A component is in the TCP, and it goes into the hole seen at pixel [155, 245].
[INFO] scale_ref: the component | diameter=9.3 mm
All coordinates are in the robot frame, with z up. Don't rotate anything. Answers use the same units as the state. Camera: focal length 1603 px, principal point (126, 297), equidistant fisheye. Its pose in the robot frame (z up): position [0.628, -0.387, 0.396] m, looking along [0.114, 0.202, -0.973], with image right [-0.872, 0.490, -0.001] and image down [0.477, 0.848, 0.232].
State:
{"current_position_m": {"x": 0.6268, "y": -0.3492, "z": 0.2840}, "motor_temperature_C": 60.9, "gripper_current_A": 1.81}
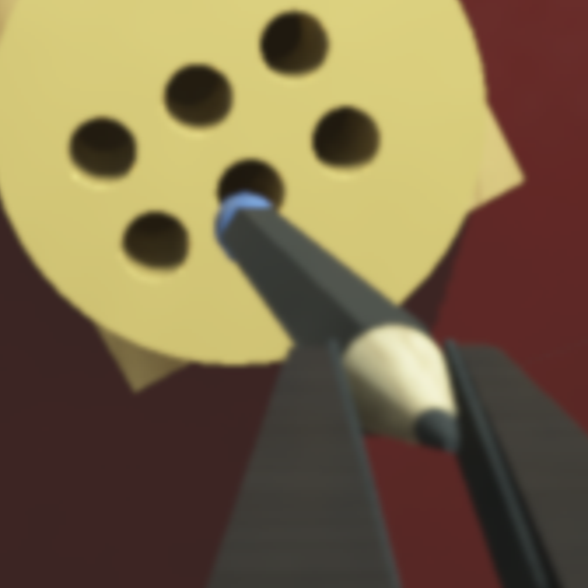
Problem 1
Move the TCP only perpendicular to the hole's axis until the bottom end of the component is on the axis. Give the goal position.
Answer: {"x": 0.6433, "y": -0.3443, "z": 0.2840}
